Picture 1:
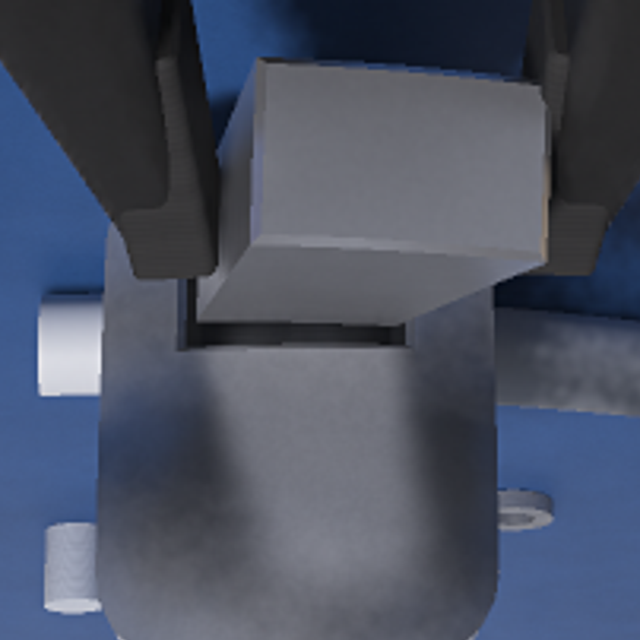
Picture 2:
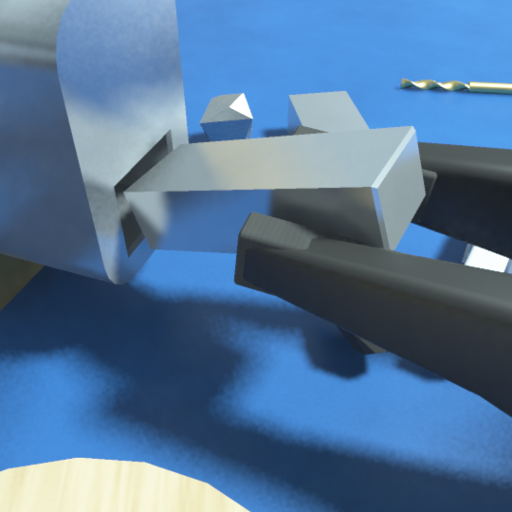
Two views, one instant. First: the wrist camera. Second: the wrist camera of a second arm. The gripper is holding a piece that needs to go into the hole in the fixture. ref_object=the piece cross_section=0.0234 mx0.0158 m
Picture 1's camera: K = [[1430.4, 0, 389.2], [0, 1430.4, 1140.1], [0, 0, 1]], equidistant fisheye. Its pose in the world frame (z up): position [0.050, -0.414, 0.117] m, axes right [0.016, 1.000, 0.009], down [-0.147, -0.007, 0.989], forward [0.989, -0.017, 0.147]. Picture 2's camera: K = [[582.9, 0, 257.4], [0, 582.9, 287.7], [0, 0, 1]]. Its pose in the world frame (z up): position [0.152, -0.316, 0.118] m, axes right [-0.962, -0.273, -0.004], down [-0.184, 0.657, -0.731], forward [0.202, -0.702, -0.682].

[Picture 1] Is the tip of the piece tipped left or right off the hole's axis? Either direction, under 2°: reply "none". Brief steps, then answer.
Tip at (297,259)
50 mm back along its center line: (378,181)
If it were straight, that would be at (298,19)
The difference has a component of 79.6 px right
At about 11.84 px/mm, that's 79.6 / 11.84 = 6.7 mm
Its rear end leans asin(6.7 / 50) = 8° that way, so its tip points left
Final answer: Left
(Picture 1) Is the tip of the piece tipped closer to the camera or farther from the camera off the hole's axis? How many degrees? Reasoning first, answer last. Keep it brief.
Tip at (297,259)
50 mm back along its center line: (378,181)
If it were straight, that would be at (298,19)
The difference has a component of 143.7 px closer to the camera
At about 9.05 px/mm, that's 143.7 / 9.05 = 15.9 mm
Its rear end leans asin(15.9 / 50) = 19° that way, so its tip points farther from the camera
Final answer: 19° farther
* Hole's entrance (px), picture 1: (296,273)
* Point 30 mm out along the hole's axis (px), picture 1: (296,151)
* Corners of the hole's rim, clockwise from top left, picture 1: (188,212), (404,210), (406,341), (184,343)
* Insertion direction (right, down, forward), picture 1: [-0.06, -0.15, 0.99]
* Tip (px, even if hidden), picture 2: (163,195)
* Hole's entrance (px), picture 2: (149,192)
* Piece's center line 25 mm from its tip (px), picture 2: (246,194)
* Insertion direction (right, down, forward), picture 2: [-0.94, -0.23, 0.25]
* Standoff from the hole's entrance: 3.9 mm
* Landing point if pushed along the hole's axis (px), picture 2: (149,192)
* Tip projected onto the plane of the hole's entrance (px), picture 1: (297,273)
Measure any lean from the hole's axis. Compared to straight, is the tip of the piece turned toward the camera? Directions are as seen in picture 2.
No
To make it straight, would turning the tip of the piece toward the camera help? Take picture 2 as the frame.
Yes
